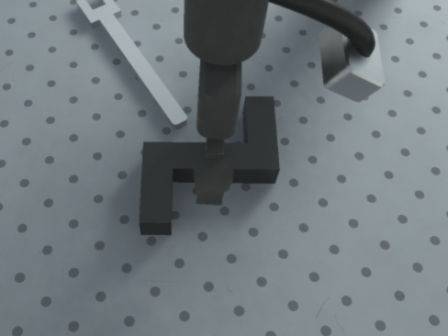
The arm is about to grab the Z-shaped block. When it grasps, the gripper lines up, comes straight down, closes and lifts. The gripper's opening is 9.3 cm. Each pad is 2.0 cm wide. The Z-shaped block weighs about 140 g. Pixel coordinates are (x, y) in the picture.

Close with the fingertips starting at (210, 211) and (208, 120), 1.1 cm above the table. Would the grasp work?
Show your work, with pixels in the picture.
Way in: clear.
The fingers overlap it by 1.6 cm from their tips.
Width at the pads: 2.5 cm
Once gripped, the pads press on it head-on.
Weight: about 140 g
Center of mass: (209, 162), 0.0 cm horizontally from the middle of where it's gripped
The pads can hold that.
Answer: Yes.
